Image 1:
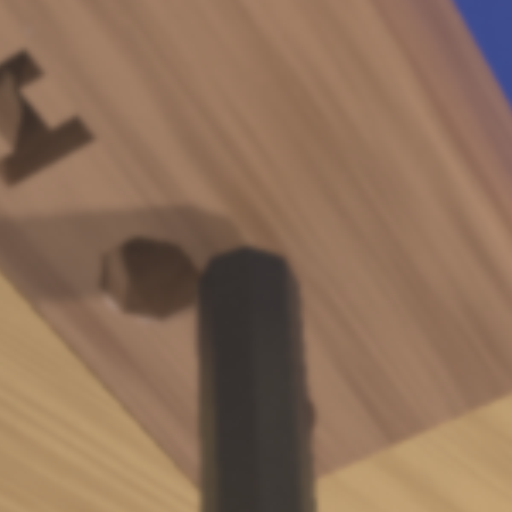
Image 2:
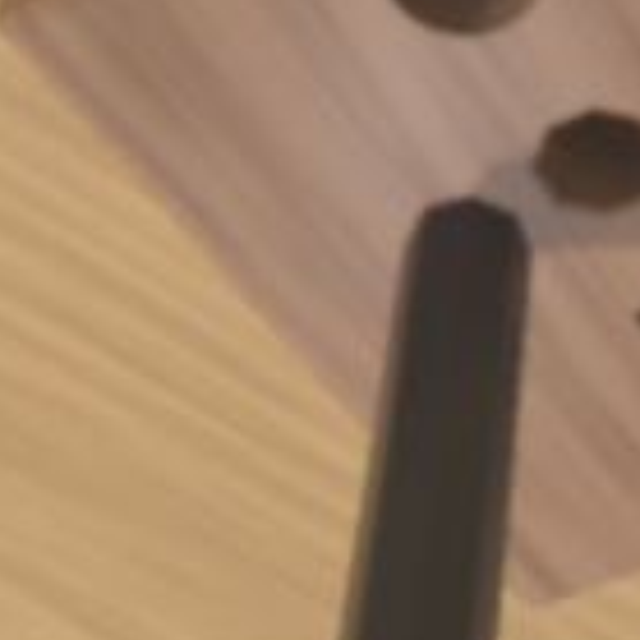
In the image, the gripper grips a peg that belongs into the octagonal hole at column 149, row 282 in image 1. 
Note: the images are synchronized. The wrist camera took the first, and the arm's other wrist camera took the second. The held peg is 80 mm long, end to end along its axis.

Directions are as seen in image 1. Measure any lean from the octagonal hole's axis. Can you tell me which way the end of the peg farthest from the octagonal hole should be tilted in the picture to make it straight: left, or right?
Left
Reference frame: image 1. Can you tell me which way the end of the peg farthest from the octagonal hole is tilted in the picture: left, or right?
Right
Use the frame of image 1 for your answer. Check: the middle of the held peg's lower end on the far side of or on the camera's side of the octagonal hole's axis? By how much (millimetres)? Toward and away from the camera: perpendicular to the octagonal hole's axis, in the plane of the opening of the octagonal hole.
5 mm to the camera's side
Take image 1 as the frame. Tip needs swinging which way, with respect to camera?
Away from the camera.
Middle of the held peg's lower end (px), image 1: (248, 284)
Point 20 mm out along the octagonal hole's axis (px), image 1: (133, 432)
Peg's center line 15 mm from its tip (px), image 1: (254, 415)
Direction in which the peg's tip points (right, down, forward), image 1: [-0.08, -0.82, 0.57]
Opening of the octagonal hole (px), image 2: (600, 164)
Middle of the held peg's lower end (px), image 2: (468, 248)
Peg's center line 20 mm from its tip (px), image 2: (444, 437)
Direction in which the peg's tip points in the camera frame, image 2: [0.05, -0.68, 0.73]
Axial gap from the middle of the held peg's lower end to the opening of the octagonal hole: 5 mm
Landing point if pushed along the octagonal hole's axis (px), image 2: (470, 199)
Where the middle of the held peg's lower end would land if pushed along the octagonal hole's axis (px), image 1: (249, 250)
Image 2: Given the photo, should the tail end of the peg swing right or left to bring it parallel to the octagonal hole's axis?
Right
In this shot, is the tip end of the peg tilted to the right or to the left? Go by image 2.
It's tilted to the right.
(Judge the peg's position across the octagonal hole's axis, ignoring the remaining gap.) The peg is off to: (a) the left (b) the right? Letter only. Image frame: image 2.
a
